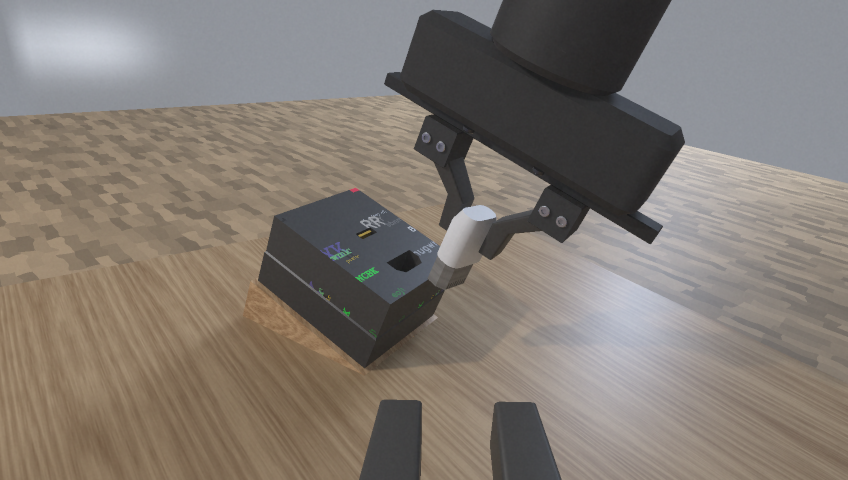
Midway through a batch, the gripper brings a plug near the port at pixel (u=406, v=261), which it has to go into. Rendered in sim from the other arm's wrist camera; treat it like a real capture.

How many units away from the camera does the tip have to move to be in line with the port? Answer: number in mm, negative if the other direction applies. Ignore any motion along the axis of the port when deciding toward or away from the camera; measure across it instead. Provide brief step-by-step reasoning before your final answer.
Tip at [447, 280], port at [406, 261]
Gap along the axis ≈ 5.2 mm
Pushed straight in, it lands at [443, 288]
Its miss has a component of 9.2 px toward the camera
Scale that way ≈ 1.14 px/mm
Offset = 9.2 / 1.14 = 8.1 mm
Answer: 8.1
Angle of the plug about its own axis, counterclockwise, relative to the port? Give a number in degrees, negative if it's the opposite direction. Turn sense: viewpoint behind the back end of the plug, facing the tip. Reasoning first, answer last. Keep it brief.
Across its tip, its midline runs from [441, 274] to [454, 287]
Matched to the port, that would run from [439, 275] to [455, 286]
So it's rolled about 13° clockwise
Answer: -13
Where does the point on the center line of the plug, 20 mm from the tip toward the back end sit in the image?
[462, 248]
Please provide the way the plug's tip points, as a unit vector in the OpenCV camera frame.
[-0.34, 0.78, 0.53]
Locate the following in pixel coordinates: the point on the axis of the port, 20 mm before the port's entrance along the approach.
[419, 230]
